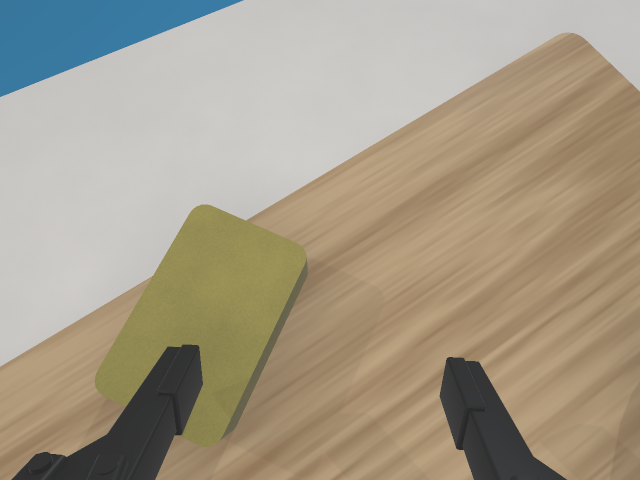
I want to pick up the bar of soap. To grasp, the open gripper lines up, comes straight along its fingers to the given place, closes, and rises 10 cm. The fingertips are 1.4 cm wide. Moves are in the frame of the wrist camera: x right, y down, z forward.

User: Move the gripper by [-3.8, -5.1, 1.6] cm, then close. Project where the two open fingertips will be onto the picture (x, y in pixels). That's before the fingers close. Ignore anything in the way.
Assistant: [110, 214] and [326, 223]

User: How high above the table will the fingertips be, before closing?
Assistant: 3.7 cm

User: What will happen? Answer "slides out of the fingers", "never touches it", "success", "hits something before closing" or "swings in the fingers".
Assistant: never touches it
